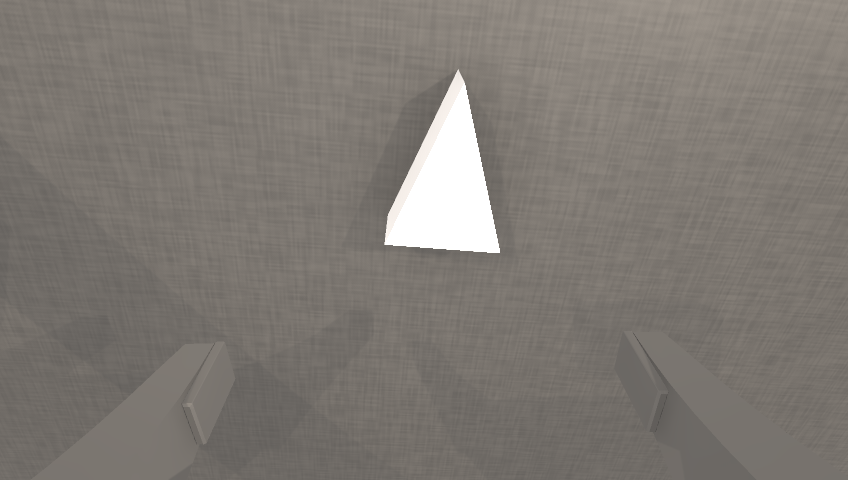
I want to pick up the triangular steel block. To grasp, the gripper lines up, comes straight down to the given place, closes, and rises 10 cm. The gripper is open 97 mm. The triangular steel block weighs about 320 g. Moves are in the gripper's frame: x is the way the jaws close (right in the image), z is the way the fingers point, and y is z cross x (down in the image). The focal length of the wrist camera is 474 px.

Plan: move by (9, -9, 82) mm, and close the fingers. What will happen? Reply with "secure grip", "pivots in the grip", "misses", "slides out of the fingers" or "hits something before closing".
secure grip

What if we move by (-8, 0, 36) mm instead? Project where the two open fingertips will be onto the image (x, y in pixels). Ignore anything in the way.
(244, 280) and (548, 272)

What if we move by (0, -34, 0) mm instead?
(196, 240) and (645, 229)

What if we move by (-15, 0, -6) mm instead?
(159, 380) and (565, 369)

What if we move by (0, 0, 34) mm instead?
(267, 283) and (577, 275)

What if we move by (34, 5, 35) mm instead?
(376, 291) and (678, 283)

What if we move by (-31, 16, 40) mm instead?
(190, 314) and (474, 306)
